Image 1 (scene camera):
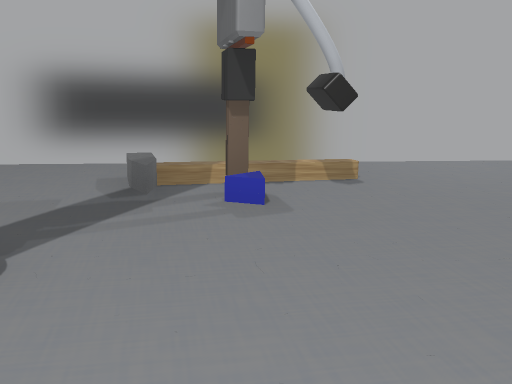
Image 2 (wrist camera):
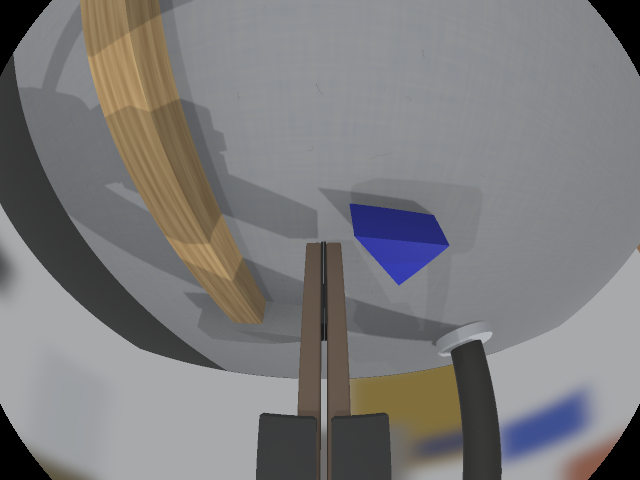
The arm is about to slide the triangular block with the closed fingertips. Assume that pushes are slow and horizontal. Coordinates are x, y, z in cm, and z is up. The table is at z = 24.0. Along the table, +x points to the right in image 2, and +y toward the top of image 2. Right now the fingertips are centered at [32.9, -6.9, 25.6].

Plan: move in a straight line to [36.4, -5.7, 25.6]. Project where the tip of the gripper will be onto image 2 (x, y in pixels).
[396, 237]

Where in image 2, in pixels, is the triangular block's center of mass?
[398, 241]

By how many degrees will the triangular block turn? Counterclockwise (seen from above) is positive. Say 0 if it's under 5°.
-39

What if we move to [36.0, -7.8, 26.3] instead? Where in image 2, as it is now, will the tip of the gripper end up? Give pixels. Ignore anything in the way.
[382, 274]
